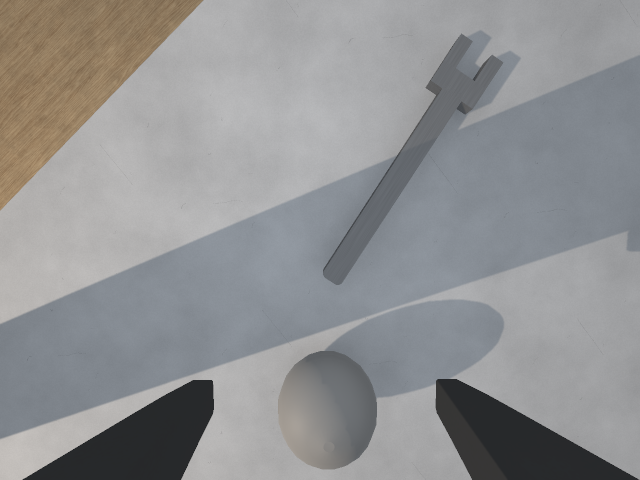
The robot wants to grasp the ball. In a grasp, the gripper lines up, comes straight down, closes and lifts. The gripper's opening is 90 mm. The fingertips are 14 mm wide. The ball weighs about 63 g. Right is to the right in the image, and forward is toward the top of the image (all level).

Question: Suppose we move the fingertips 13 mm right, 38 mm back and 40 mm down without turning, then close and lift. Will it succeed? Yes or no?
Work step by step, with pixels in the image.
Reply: Open fingertips: (267, 412) and (425, 411)
Their height above the table: 37 mm
Way in: clear.
The fingers overlap it by 22 mm from their tips.
Width at the pads: 55 mm
Once gripped, the pads press on it about 10° from head-on.
Weight: about 63 g
Center of mass: (327, 404), 1 mm horizontally from the middle of where it's gripped
The pads can hold that.
Answer: Yes
